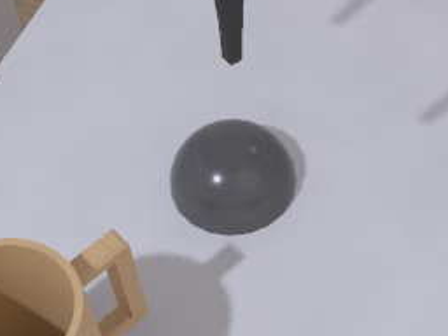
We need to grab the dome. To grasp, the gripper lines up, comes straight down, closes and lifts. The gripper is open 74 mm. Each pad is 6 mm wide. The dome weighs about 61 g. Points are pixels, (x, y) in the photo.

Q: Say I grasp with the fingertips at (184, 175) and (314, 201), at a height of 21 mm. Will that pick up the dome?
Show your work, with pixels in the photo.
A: Way in: a finger hits the dome at (184, 168).
Answer: No.
